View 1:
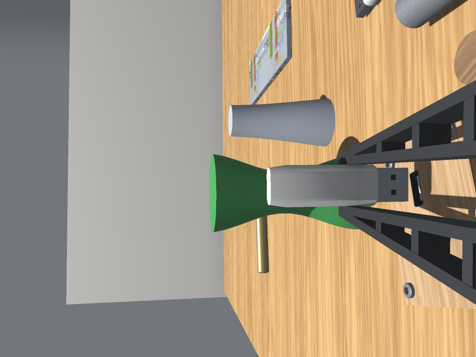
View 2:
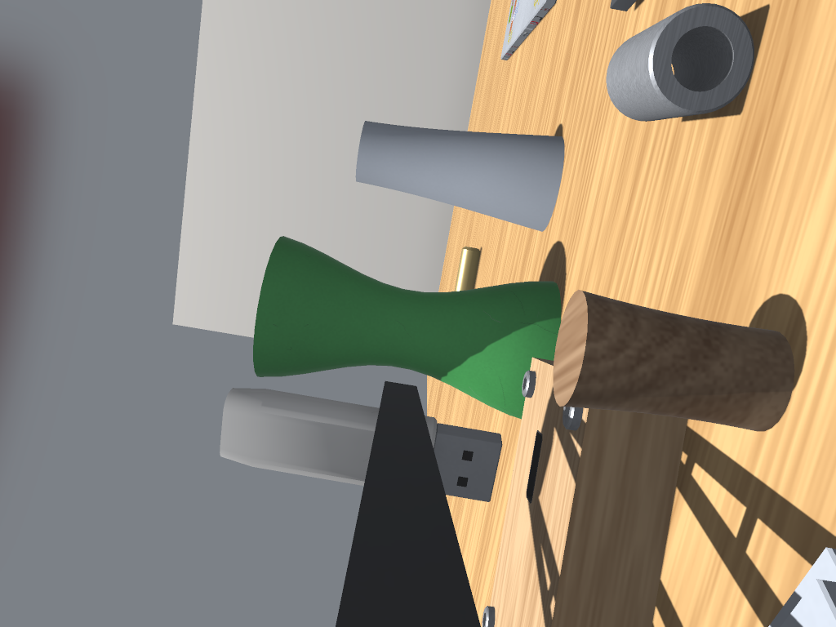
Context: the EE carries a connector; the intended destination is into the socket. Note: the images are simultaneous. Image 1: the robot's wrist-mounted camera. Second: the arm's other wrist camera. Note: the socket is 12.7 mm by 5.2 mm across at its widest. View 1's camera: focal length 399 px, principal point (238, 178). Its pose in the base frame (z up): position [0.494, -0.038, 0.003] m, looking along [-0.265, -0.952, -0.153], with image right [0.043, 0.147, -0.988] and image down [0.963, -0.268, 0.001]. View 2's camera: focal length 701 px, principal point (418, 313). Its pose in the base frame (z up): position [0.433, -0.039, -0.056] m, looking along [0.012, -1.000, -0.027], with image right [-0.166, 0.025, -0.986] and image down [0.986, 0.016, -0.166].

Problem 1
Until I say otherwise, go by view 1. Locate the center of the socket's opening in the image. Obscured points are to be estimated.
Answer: (416, 188)
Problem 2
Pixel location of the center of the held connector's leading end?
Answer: (405, 184)
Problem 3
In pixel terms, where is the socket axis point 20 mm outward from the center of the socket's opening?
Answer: (366, 188)
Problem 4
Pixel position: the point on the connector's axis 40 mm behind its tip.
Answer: (296, 186)
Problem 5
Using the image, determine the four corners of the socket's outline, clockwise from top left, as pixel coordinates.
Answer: (409, 174), (417, 170), (423, 203), (415, 206)
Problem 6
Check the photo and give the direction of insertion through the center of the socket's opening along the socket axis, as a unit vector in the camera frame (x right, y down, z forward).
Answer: [0.99, 0.00, 0.15]
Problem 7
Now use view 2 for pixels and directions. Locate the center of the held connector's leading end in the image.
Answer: (495, 468)
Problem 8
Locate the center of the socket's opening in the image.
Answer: (534, 466)
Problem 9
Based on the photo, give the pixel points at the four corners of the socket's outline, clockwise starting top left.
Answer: (537, 431), (542, 436), (531, 502), (526, 495)
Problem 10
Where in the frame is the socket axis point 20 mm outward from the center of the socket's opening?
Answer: (431, 449)
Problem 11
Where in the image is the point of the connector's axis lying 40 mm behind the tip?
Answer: (280, 431)
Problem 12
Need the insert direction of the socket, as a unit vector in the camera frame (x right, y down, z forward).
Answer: [0.99, 0.17, 0.03]
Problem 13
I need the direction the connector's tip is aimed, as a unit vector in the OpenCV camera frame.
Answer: [0.99, 0.17, -0.01]
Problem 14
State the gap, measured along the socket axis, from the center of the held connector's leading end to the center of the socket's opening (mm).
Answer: 8.5 mm
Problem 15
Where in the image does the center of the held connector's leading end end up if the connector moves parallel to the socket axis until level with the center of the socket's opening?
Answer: (541, 475)
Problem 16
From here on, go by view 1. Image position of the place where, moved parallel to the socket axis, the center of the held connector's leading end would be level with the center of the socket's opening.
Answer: (426, 184)
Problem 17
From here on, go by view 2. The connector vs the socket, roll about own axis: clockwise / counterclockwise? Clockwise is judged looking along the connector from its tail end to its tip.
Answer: clockwise
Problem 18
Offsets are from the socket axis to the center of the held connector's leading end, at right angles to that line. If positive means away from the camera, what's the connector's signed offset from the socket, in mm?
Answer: -6.5 mm
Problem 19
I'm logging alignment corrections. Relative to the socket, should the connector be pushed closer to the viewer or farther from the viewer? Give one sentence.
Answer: It should be pushed farther from the viewer.
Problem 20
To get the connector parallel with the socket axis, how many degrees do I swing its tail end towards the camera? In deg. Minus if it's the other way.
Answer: 2
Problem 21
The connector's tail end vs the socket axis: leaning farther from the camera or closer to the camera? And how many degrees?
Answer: farther, 2°
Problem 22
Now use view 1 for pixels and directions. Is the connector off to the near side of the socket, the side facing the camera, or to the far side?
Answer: near
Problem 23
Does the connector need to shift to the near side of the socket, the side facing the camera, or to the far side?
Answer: far
